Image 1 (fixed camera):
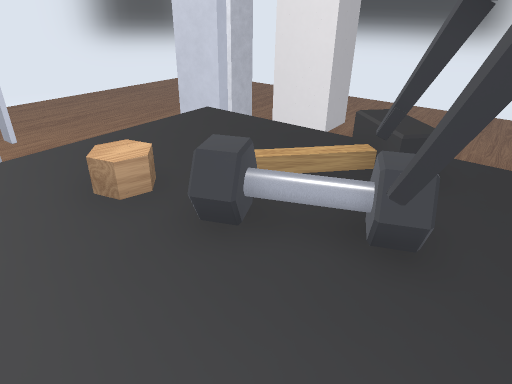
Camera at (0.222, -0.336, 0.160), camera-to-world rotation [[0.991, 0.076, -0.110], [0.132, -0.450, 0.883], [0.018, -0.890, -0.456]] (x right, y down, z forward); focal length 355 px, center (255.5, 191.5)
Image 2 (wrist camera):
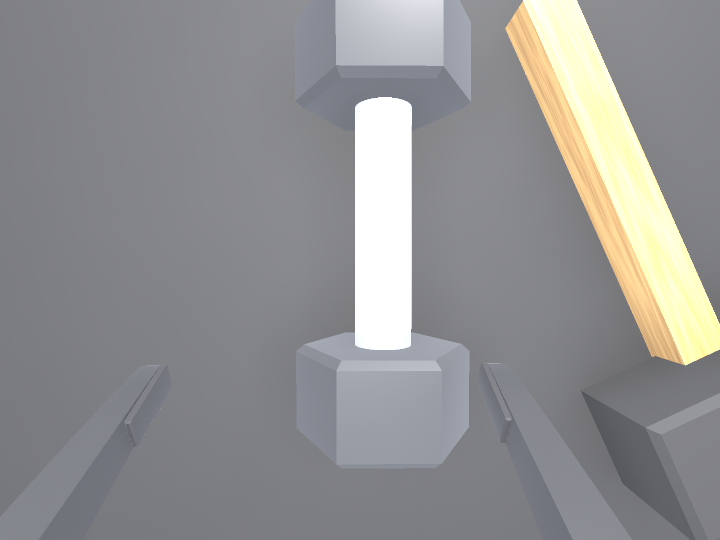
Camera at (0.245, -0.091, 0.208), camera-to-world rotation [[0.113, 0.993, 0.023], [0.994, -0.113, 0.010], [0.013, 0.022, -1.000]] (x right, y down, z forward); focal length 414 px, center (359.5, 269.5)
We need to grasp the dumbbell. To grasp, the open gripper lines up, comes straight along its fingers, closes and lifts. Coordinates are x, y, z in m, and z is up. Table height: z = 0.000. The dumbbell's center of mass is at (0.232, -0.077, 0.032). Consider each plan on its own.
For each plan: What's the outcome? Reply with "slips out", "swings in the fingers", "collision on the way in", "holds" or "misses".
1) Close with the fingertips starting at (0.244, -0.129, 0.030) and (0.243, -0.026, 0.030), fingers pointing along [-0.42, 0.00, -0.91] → swings in the fingers
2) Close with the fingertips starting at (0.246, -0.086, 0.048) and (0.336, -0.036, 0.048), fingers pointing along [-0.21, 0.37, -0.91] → slips out
